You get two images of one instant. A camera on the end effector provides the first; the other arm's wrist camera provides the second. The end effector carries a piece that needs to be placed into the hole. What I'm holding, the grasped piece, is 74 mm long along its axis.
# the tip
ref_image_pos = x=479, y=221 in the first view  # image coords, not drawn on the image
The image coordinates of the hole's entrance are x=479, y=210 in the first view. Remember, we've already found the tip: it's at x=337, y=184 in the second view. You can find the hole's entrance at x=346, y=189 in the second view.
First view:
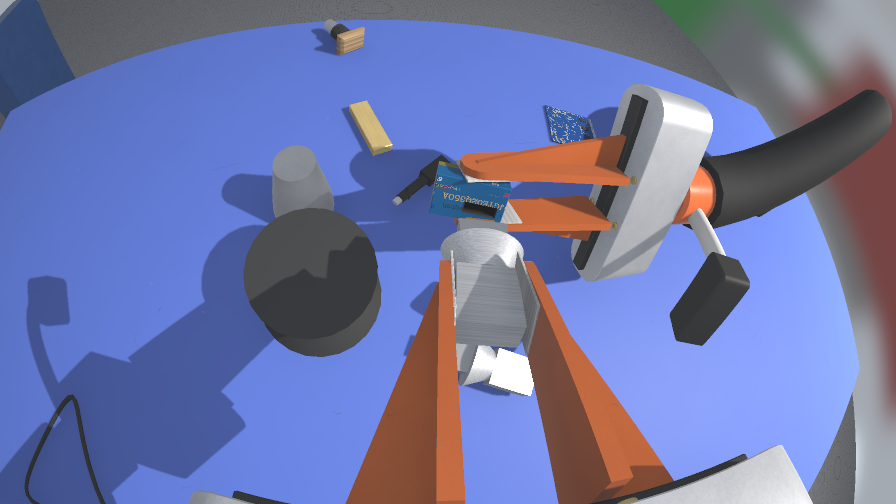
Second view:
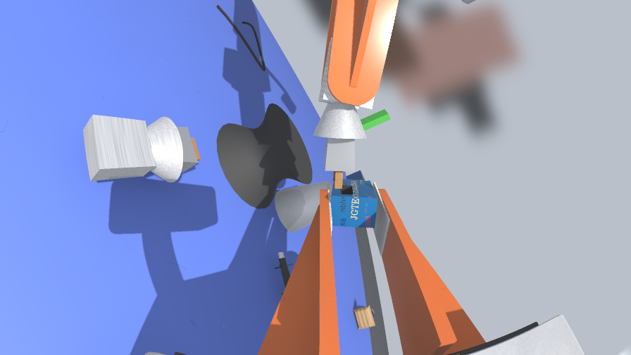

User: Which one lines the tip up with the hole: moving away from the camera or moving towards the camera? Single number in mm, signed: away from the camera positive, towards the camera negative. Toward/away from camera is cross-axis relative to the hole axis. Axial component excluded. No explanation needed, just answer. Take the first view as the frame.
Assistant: -5.3

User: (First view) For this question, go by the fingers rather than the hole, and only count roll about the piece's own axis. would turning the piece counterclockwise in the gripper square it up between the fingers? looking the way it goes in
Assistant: yes

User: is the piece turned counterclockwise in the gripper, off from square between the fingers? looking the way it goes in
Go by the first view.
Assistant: no

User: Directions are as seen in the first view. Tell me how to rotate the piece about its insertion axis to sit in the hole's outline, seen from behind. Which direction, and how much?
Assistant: Clockwise, 5.6 degrees

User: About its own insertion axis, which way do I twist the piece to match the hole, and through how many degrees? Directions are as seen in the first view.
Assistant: Clockwise, through 5.6 degrees.
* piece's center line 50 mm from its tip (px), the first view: x=485, y=289
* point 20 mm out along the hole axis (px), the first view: x=481, y=232
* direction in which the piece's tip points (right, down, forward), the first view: [0.02, -0.61, 0.79]
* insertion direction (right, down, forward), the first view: [0.02, -0.61, 0.79]
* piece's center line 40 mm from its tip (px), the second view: x=340, y=108
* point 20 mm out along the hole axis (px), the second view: x=348, y=152
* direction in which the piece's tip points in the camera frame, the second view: [-0.03, 0.98, 0.22]
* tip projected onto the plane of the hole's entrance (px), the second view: x=337, y=189
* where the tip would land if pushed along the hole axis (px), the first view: x=479, y=218

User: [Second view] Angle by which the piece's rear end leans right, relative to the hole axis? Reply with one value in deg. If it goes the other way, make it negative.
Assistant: 0.0
